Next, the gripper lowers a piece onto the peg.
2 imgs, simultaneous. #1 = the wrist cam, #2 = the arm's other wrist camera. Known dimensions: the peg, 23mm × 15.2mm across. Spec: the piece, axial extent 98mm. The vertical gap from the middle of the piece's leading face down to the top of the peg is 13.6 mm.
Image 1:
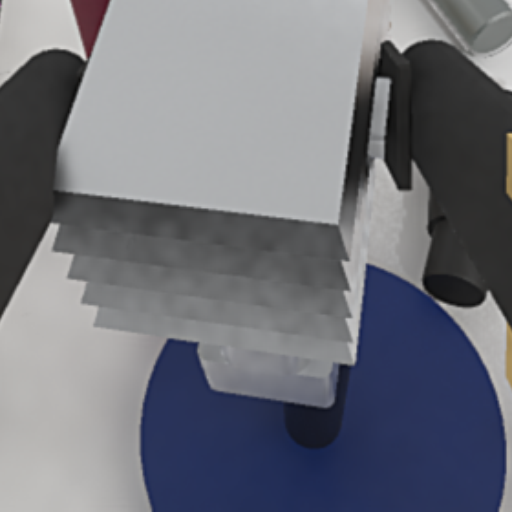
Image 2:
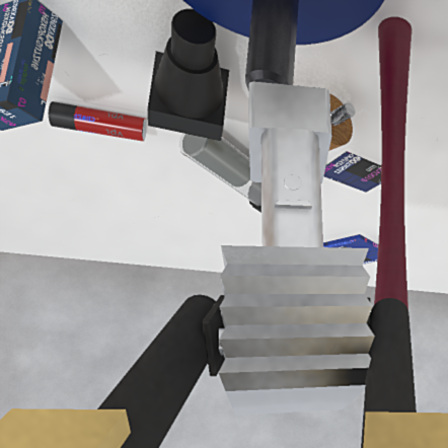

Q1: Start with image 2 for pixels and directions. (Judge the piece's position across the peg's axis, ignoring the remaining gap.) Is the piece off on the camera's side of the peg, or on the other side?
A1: the camera's side
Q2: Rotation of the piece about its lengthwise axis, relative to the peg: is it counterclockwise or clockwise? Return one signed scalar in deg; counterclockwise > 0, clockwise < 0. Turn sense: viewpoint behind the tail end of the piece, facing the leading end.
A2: -12
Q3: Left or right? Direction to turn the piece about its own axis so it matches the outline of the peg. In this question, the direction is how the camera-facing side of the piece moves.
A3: Left
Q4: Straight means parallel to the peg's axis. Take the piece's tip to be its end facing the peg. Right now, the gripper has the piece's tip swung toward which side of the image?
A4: Left
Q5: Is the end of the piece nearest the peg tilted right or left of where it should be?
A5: left
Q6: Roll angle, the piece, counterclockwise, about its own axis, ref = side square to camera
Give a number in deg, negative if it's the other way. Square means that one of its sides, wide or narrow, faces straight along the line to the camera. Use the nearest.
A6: -3
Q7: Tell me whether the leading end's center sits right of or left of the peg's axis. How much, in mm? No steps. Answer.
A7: Right, 7 mm
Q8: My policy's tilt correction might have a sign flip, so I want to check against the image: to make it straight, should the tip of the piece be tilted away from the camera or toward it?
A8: The tip should be tilted toward the camera.
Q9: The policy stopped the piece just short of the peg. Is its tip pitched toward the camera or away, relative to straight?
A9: Its tip is pitched away from the camera.
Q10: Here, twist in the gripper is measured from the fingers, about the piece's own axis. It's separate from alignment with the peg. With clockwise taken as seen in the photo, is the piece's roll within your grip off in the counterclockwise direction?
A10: No
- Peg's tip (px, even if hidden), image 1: (321, 309)
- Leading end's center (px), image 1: (283, 317)
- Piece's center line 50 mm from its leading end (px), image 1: (262, 200)
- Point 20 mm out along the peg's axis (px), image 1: (325, 266)
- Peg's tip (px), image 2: (268, 95)
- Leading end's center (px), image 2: (287, 116)
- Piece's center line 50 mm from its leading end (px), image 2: (290, 250)
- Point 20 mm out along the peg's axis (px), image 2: (264, 144)
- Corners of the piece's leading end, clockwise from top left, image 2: (248, 80), (330, 88), (320, 146), (250, 141)
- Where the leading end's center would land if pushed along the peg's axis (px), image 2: (290, 82)
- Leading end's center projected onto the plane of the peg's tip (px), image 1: (282, 344)
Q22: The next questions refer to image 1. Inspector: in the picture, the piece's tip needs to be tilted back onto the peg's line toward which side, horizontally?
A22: Left
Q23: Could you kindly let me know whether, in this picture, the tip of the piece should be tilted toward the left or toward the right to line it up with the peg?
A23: The tip should be tilted toward the left.
